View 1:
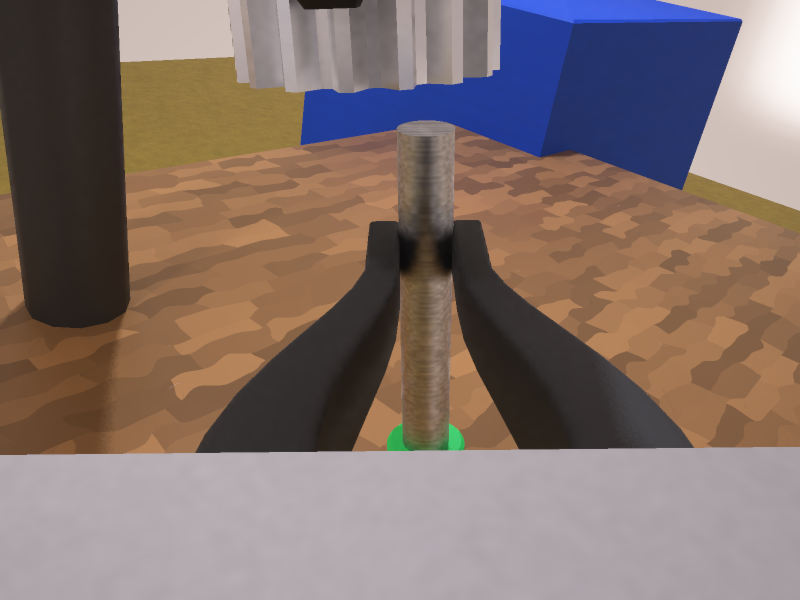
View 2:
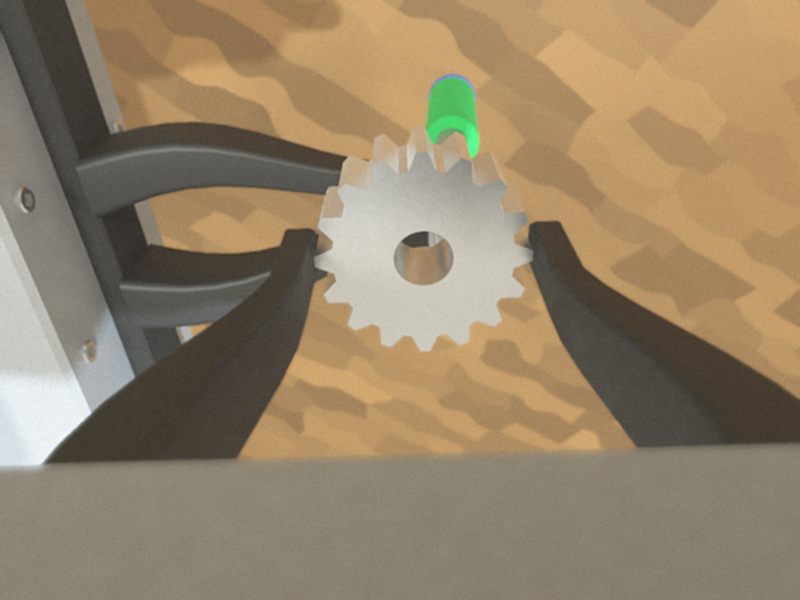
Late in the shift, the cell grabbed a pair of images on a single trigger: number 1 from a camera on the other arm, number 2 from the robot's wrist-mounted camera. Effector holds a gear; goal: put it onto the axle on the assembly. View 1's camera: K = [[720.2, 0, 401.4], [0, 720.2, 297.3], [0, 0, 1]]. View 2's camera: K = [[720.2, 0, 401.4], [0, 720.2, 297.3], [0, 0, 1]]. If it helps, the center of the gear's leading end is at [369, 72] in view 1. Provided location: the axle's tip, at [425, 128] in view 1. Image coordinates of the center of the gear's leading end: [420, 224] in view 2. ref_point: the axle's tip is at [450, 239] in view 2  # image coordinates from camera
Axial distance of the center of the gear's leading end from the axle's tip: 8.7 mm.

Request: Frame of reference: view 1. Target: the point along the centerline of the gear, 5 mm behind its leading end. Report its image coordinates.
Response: [366, 31]
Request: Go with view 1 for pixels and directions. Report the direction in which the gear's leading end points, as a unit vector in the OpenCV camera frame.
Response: [0.04, 0.91, 0.42]
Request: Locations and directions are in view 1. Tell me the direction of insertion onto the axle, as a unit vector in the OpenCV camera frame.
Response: [0.02, 0.88, 0.48]
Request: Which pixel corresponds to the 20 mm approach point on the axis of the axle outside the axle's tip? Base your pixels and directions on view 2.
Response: [449, 293]
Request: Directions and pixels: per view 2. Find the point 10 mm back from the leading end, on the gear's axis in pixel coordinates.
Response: [422, 248]
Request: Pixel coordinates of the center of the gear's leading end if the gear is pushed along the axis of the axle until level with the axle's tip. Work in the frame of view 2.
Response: [422, 204]
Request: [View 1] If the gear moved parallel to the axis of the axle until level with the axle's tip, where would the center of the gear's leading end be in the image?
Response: [371, 137]
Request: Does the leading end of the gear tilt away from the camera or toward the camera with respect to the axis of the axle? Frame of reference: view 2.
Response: Away
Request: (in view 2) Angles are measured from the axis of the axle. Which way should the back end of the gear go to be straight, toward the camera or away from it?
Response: Away from the camera, by 2°.
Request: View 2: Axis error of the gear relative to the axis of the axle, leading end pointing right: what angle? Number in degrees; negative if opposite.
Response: -4
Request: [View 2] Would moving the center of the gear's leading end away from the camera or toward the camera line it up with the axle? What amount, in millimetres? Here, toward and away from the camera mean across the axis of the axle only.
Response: Away, 7 mm
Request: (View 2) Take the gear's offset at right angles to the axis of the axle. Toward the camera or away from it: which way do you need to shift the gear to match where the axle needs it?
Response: Away
